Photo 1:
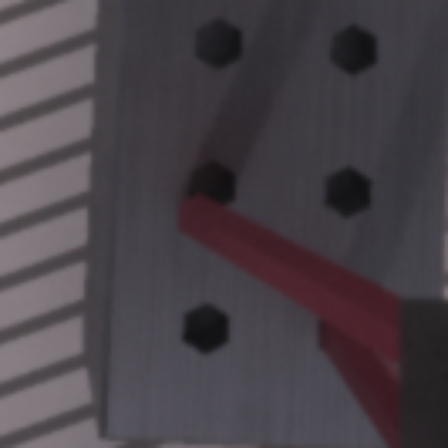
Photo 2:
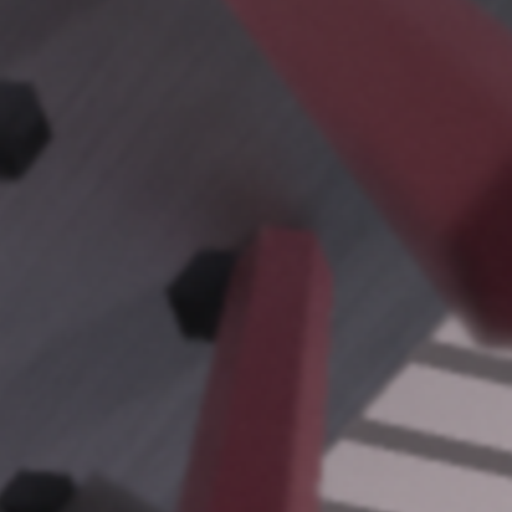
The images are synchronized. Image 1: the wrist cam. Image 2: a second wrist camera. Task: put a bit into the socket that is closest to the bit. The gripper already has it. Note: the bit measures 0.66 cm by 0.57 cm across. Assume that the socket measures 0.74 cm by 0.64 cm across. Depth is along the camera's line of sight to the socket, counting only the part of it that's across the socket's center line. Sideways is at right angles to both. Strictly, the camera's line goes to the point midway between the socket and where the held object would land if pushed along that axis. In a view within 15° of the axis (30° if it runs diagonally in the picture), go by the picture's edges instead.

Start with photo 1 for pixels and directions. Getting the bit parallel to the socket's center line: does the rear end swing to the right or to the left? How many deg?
12° left

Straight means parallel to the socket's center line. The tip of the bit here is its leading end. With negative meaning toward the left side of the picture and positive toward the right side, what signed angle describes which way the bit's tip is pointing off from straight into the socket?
-12°

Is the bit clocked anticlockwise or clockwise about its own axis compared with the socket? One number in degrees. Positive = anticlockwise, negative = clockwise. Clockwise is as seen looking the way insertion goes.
+3

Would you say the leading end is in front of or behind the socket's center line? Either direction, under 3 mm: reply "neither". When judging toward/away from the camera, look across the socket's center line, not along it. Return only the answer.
neither
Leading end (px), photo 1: (197, 216)
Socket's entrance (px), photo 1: (212, 186)
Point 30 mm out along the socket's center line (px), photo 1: (256, 252)
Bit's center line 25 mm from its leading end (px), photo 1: (270, 257)
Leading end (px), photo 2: (283, 270)
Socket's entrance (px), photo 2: (218, 297)
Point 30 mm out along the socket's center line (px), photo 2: (294, 477)
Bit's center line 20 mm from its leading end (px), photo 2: (270, 360)
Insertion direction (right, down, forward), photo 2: [-0.02, -0.49, 0.87]
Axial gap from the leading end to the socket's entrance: 0.7 mm
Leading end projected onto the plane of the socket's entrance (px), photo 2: (282, 266)
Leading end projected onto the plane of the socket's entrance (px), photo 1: (196, 215)

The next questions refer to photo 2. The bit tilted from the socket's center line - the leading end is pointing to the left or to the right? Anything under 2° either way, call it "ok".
Right

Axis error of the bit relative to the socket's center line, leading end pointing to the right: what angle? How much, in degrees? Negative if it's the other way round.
+9
